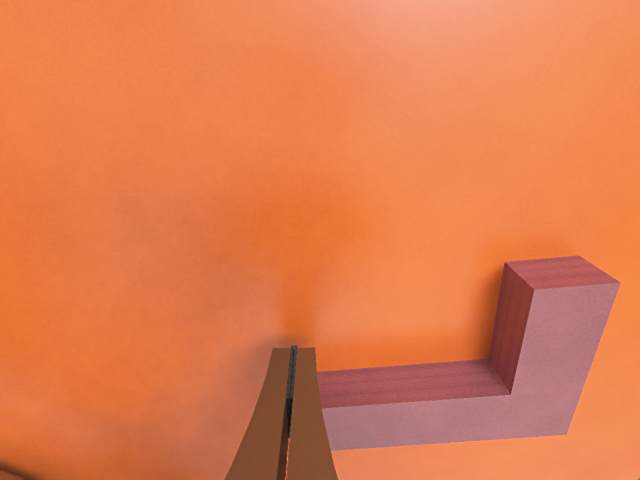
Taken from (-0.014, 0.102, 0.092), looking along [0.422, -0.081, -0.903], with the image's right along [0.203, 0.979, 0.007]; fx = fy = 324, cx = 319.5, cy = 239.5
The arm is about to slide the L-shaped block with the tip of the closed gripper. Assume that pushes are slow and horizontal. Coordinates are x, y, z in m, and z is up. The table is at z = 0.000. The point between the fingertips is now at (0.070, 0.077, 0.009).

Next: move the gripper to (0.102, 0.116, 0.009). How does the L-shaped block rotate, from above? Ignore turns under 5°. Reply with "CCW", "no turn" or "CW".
CCW

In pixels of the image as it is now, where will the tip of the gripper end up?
(416, 410)

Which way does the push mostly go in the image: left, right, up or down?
right
